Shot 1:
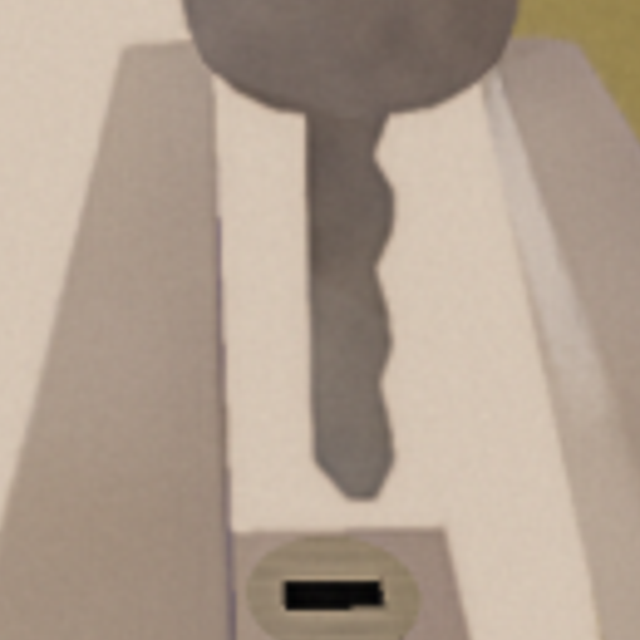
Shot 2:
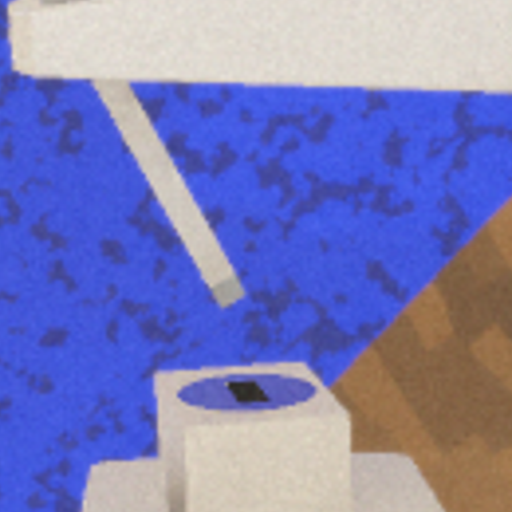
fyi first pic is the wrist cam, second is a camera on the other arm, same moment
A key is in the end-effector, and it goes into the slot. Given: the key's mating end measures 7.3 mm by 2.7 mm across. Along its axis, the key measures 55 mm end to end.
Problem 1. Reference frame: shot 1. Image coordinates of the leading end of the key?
[360, 497]
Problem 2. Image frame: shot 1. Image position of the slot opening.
[333, 595]
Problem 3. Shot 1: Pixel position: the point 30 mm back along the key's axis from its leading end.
[350, 96]
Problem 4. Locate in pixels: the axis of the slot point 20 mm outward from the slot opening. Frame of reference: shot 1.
[336, 379]
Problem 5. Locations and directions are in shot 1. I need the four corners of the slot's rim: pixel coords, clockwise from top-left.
[281, 582], [380, 580], [385, 608], [284, 611]
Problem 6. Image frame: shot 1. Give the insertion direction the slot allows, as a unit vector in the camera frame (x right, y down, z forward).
[0.03, 0.92, 0.38]
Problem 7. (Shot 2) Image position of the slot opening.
[247, 392]
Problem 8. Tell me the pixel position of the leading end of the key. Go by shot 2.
[232, 299]
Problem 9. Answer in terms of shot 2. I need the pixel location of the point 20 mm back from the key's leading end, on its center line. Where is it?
[129, 118]
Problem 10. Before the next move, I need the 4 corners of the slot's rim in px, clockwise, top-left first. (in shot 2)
[224, 383], [255, 380], [270, 401], [238, 404]
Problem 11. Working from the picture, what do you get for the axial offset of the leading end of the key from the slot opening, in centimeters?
0.86 cm
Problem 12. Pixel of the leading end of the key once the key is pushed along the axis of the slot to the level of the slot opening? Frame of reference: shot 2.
[235, 387]
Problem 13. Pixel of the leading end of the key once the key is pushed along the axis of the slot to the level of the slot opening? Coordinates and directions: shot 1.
[358, 588]
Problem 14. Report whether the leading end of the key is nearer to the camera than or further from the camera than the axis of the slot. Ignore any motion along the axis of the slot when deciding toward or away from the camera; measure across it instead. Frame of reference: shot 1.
further
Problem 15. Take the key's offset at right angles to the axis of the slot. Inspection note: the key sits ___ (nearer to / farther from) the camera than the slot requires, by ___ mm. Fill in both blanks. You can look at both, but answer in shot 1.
Farther from, 1.0 mm
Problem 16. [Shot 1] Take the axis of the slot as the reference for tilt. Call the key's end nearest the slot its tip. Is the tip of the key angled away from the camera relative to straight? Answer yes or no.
no
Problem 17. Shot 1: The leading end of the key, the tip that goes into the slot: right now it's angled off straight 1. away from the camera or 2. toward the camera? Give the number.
2
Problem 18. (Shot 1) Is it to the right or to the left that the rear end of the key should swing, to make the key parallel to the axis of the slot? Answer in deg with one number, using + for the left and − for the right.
-3
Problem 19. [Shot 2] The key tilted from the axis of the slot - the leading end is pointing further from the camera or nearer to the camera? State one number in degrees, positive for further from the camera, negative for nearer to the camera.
4
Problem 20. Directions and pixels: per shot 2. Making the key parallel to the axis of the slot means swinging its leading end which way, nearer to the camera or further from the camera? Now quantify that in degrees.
nearer, 4°
